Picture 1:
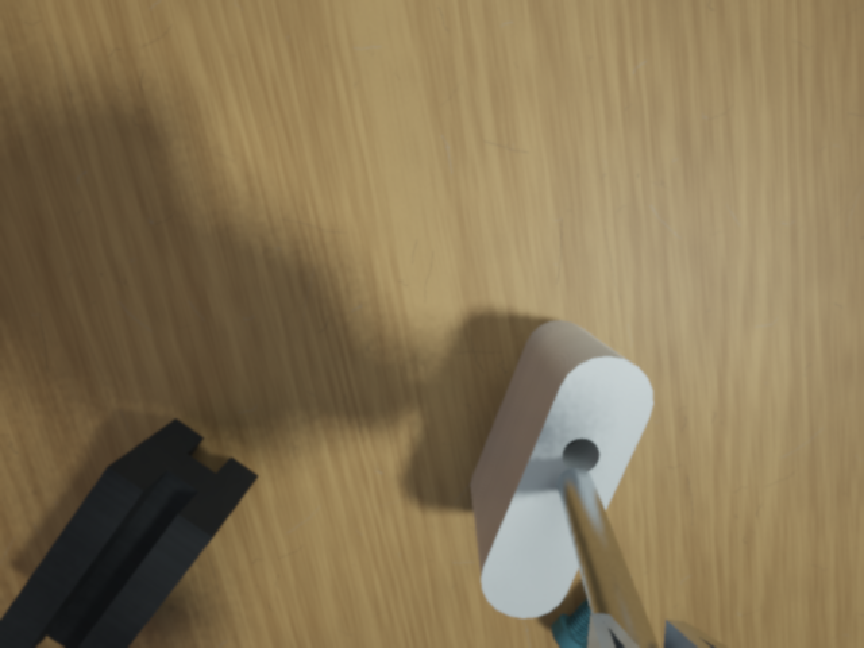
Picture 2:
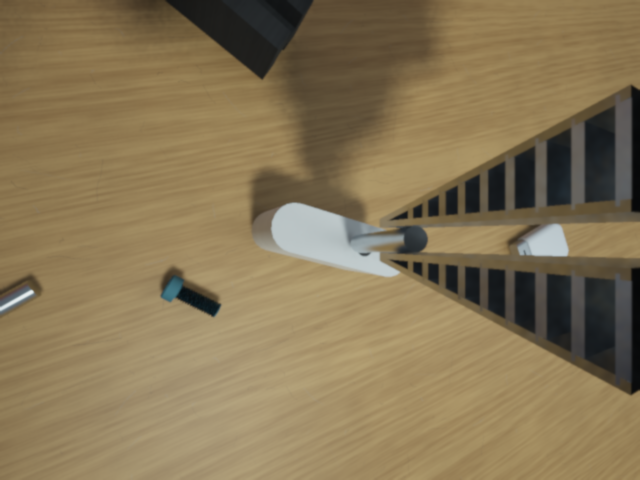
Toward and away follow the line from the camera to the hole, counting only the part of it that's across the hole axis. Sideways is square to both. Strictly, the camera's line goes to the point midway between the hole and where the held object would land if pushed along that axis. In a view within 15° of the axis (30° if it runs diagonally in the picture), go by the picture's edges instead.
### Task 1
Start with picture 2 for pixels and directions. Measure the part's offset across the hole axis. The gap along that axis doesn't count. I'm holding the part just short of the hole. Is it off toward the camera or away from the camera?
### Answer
It's off toward the camera.
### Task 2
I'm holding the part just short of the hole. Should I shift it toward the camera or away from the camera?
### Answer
I should shift it away from the camera.
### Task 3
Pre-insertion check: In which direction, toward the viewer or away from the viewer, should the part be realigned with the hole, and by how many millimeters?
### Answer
Away from the viewer, 5.0 mm
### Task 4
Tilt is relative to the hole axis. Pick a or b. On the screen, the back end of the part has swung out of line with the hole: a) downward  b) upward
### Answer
b
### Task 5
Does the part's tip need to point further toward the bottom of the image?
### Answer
No
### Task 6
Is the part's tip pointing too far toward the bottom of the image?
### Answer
Yes
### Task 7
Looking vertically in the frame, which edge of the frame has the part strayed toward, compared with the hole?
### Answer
The top edge
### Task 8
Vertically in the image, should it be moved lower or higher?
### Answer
Lower
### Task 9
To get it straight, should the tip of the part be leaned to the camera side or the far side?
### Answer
Lean it 9° to the camera side.
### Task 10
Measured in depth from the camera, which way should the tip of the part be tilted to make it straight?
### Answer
Toward the camera
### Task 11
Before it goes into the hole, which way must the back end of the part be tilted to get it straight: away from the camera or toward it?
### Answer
The back end must be tilted 9° away from the camera.
